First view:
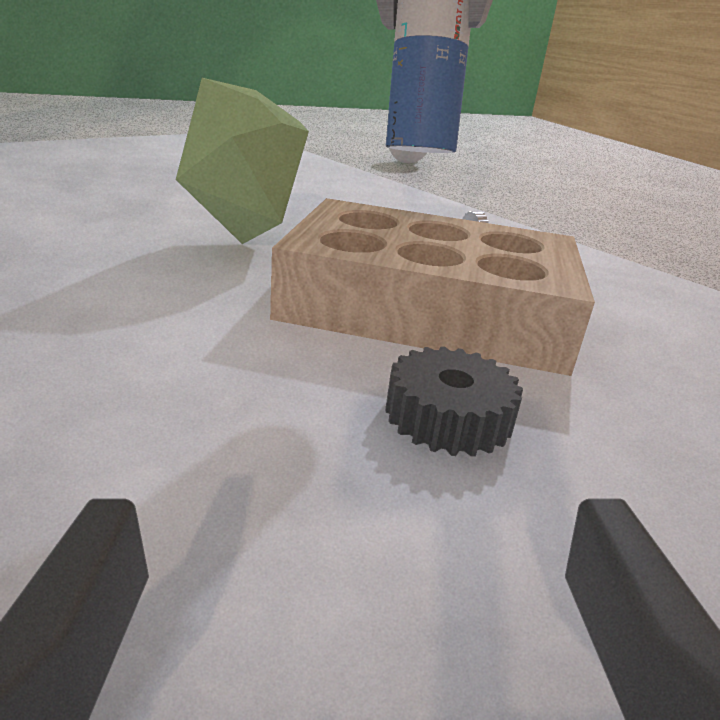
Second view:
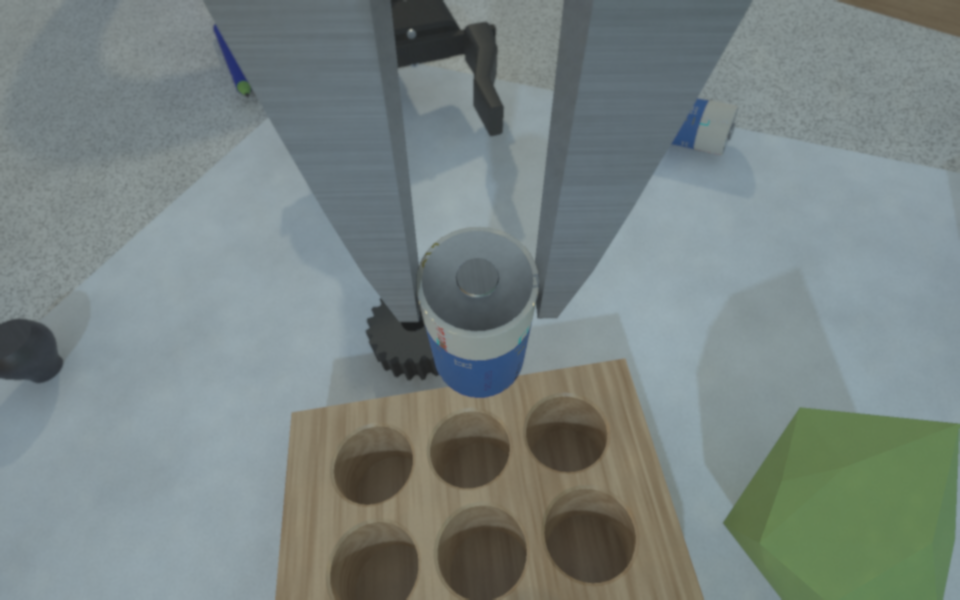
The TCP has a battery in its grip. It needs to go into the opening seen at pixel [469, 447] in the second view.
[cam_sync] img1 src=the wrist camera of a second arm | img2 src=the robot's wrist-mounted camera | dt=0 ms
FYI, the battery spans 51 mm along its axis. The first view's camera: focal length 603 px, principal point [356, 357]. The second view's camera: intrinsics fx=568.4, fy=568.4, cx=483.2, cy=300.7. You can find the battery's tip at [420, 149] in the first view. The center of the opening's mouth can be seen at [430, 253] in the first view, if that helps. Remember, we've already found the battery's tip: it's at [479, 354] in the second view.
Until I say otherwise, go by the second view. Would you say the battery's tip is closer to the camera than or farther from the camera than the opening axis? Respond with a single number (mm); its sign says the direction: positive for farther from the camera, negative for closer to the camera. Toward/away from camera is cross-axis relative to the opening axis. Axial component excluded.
8.7

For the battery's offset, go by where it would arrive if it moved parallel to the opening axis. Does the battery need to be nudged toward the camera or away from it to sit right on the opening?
Toward it

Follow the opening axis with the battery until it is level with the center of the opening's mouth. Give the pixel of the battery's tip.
[492, 416]

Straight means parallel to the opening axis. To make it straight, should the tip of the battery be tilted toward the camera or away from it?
The tip should be tilted 14° toward the camera.

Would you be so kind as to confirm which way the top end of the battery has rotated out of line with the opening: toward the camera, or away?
Toward

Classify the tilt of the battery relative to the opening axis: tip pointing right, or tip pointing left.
Left

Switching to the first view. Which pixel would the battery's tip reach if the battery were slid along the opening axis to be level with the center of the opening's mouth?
[405, 257]

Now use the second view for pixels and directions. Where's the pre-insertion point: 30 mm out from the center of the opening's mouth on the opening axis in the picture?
[457, 407]

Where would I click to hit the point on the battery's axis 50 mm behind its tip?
[477, 279]

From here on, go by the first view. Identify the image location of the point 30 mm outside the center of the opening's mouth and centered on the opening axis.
[442, 179]

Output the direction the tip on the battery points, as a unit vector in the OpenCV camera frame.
[-0.08, 0.96, 0.26]

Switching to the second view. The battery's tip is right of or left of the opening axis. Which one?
Right

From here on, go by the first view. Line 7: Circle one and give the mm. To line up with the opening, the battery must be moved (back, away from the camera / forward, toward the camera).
Back, away from the camera, 9.0 mm
